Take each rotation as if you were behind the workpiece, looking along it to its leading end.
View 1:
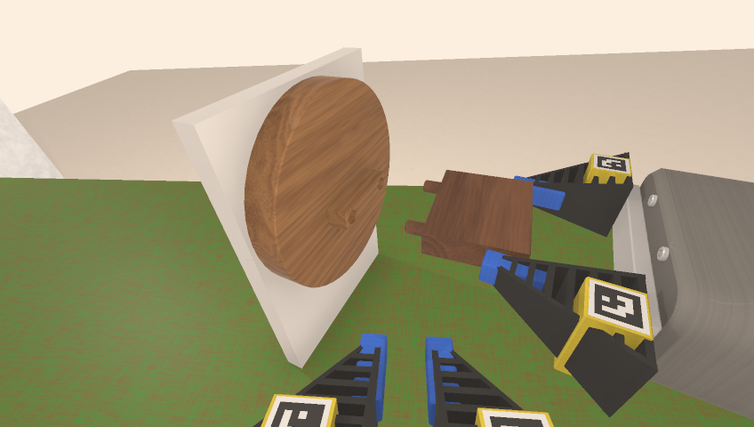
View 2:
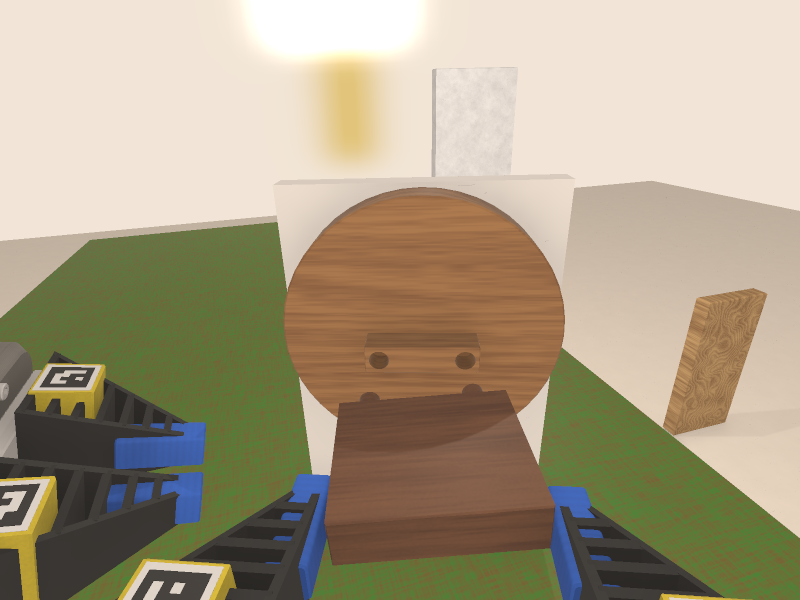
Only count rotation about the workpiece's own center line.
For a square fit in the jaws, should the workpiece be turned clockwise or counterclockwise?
Clockwise

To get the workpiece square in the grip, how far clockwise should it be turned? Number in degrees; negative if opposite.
2
